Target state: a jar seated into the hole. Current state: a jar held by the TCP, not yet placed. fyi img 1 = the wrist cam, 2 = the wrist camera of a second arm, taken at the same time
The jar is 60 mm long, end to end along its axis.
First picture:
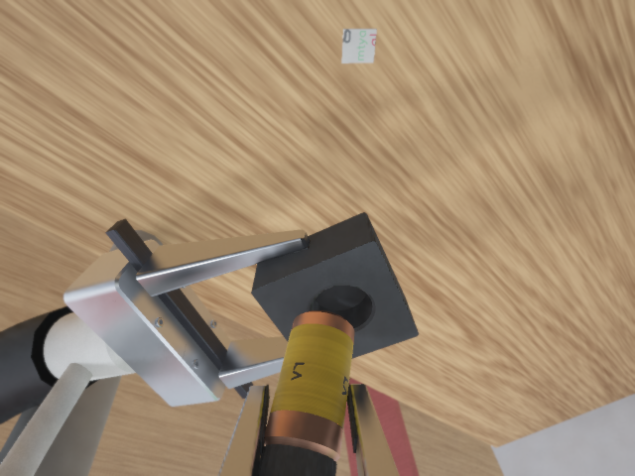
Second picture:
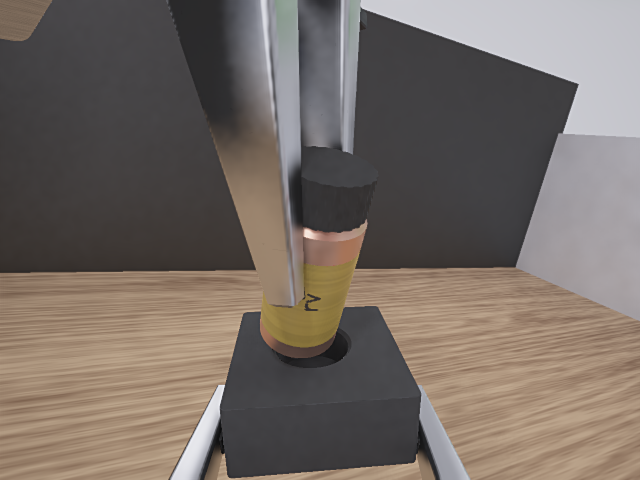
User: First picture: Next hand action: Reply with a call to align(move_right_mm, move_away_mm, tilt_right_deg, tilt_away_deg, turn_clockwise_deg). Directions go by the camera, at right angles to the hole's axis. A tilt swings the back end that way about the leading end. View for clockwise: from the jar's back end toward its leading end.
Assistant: align(8.2, 2.4, 13, -15, 0)
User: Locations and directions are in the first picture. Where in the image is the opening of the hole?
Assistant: (342, 311)
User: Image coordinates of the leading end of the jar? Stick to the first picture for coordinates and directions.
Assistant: (324, 324)
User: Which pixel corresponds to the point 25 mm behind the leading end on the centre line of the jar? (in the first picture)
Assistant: (313, 385)
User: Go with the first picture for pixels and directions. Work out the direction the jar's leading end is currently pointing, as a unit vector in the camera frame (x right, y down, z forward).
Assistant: [0.18, -0.72, 0.67]
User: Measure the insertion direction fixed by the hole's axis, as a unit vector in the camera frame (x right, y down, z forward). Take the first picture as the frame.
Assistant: [-0.03, -0.51, 0.86]
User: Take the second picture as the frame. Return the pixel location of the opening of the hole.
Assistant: (311, 342)
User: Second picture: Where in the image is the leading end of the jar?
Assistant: (297, 330)
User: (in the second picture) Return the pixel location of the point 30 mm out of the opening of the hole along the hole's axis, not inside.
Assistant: (310, 265)
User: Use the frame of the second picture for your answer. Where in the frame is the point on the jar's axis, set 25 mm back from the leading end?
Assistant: (308, 273)
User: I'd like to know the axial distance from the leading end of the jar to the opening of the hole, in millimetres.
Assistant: 10
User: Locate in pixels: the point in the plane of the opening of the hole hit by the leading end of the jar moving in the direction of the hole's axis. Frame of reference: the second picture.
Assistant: (298, 354)
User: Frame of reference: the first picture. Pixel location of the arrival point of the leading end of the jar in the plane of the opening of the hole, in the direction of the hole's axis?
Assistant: (323, 308)
